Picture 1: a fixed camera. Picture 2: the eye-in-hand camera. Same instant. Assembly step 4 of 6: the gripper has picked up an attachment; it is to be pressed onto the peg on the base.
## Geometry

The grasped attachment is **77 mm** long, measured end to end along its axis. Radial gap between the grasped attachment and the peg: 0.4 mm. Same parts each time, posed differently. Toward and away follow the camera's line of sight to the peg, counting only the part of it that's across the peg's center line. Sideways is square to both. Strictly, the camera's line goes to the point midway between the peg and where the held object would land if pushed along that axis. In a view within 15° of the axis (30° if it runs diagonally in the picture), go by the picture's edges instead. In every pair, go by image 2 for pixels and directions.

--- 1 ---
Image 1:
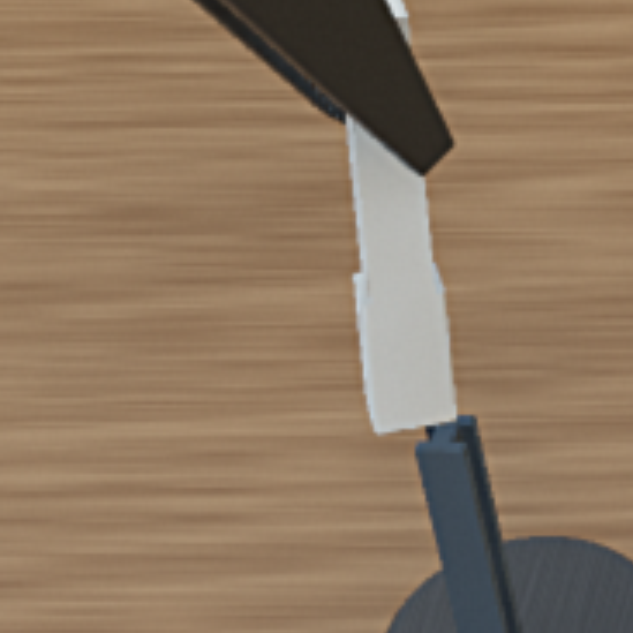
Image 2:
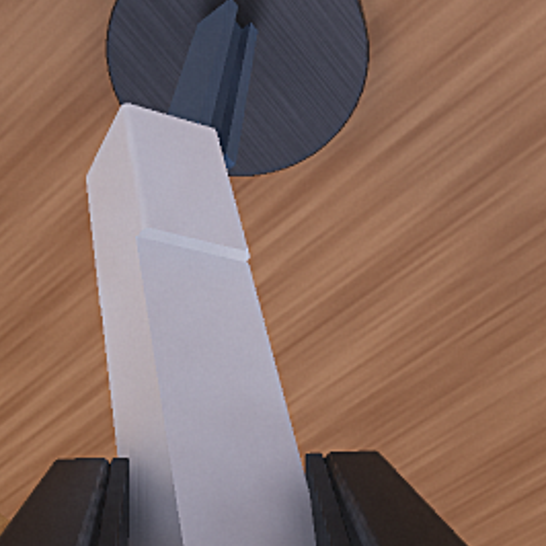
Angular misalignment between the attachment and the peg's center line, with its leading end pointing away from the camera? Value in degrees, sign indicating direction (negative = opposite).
-10
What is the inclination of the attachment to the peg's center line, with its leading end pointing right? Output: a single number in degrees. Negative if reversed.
-18
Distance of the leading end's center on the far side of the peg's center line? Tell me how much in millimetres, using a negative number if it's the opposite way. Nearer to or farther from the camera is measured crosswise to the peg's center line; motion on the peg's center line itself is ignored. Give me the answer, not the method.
-6
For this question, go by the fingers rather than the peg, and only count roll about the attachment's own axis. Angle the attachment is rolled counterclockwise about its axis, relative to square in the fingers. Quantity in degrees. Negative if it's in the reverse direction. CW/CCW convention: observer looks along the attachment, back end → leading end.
-26

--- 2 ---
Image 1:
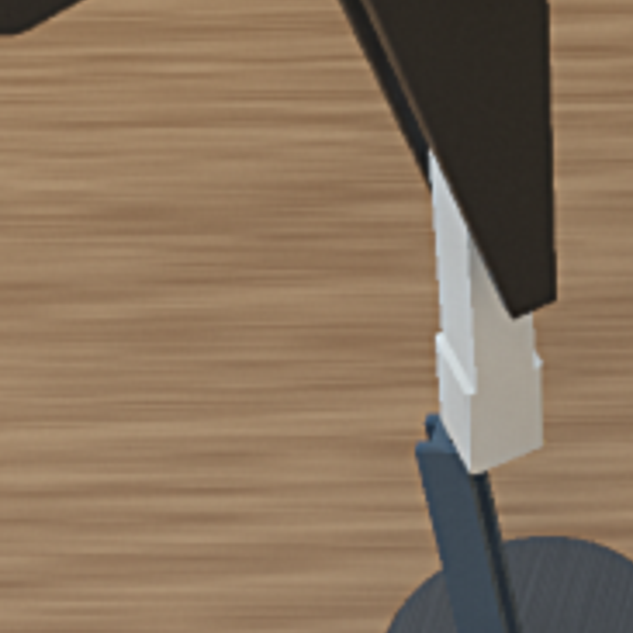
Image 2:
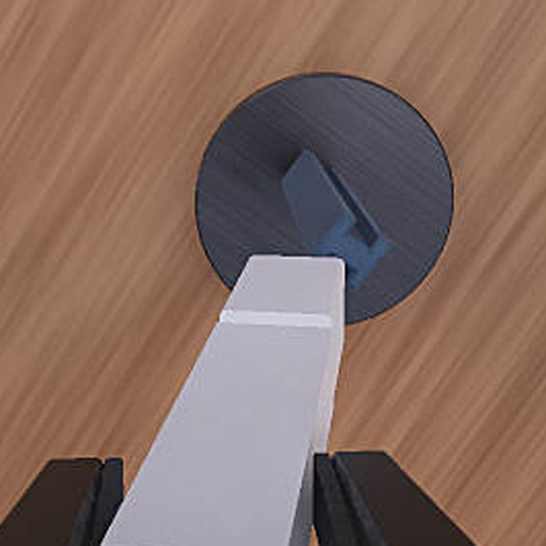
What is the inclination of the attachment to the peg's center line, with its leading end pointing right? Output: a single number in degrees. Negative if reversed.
11
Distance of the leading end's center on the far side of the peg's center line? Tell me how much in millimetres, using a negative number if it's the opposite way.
3
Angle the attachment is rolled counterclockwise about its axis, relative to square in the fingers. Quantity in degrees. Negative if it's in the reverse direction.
0

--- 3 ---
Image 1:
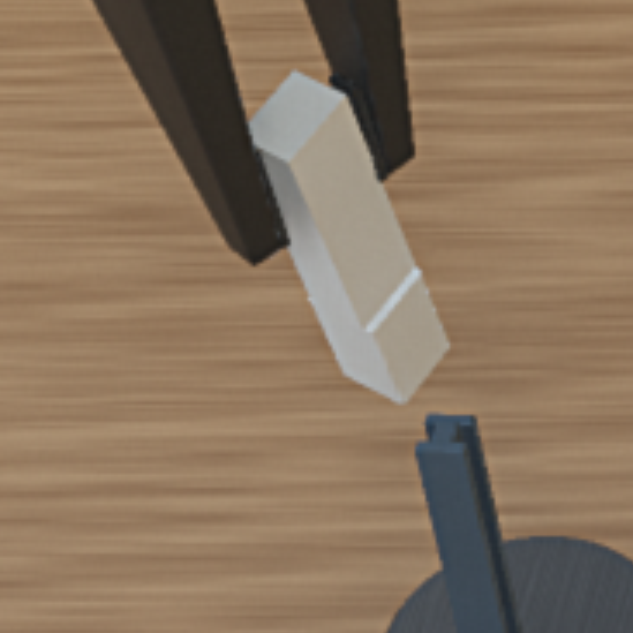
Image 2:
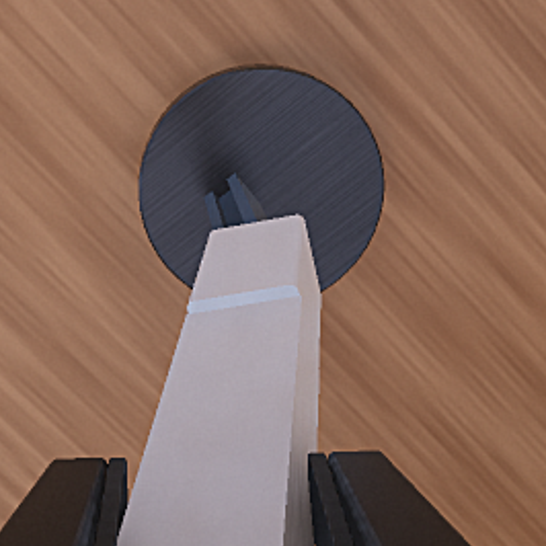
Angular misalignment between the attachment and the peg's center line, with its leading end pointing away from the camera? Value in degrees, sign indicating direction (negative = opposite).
-3
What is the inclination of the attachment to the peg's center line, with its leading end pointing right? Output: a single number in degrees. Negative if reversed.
12
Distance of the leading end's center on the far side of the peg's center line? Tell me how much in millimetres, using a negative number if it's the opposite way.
-8
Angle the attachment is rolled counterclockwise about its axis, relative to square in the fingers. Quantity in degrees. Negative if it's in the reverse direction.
13
